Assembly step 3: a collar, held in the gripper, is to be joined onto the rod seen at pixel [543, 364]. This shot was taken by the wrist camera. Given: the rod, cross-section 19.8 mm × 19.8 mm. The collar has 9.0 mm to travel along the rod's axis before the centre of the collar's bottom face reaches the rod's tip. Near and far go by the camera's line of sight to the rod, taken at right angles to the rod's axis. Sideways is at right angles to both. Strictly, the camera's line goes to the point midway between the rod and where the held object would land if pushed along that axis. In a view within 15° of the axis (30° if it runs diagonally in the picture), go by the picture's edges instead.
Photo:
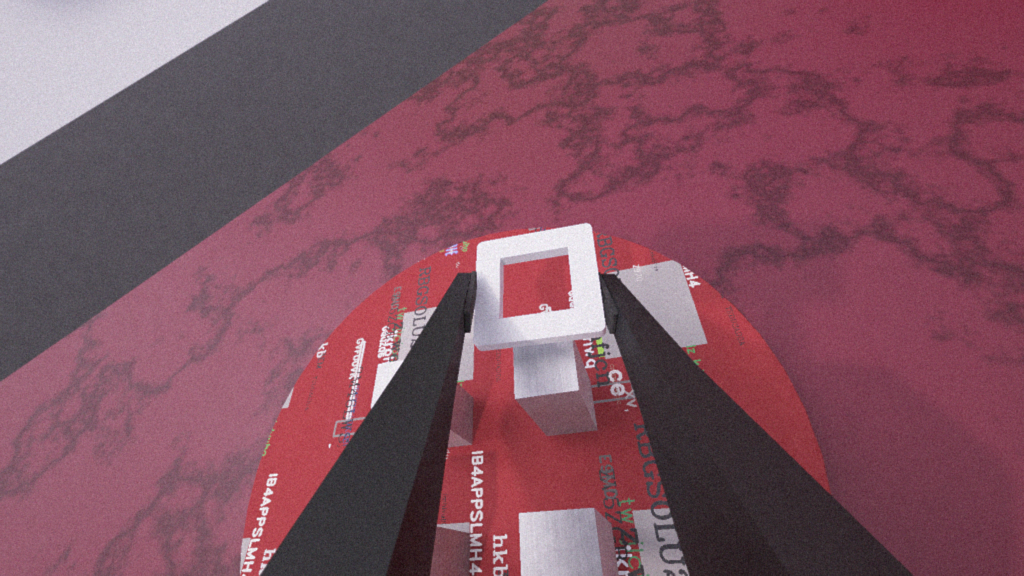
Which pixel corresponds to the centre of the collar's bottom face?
(537, 288)

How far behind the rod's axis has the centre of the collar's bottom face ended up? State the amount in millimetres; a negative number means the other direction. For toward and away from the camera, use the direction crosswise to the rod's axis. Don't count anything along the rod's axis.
21

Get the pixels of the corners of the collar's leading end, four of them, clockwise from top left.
(481, 250), (592, 230), (607, 336), (477, 352)

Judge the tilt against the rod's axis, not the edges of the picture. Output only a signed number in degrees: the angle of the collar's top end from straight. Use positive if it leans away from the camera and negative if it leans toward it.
-3

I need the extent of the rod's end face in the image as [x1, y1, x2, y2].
[512, 331, 578, 398]

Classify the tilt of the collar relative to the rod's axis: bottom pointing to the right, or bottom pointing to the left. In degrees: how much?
1° left

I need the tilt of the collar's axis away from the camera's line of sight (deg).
34

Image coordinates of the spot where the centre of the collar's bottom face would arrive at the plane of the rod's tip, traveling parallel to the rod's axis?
(543, 302)

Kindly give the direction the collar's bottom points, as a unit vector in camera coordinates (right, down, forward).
[0.26, 0.51, 0.82]

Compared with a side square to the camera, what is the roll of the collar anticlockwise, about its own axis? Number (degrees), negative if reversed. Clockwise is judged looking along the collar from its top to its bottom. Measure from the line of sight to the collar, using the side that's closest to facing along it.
-17

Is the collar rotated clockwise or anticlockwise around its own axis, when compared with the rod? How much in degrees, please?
2° clockwise

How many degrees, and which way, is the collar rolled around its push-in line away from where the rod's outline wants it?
2° clockwise.
